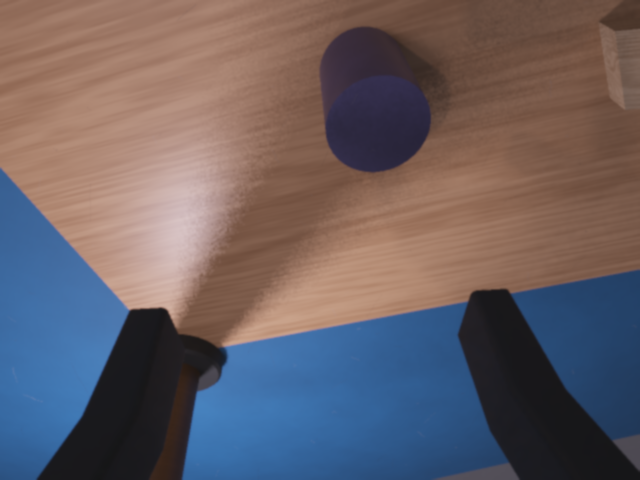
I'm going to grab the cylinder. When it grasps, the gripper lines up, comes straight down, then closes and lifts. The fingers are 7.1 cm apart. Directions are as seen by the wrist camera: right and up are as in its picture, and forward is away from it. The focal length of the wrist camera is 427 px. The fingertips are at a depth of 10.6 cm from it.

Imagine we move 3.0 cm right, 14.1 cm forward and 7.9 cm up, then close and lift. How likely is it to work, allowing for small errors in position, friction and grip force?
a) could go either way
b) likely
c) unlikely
a

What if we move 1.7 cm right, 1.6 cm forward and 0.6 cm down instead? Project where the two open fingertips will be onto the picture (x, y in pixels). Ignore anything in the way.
(255, 339) and (504, 325)

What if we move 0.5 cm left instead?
(158, 331) and (444, 315)
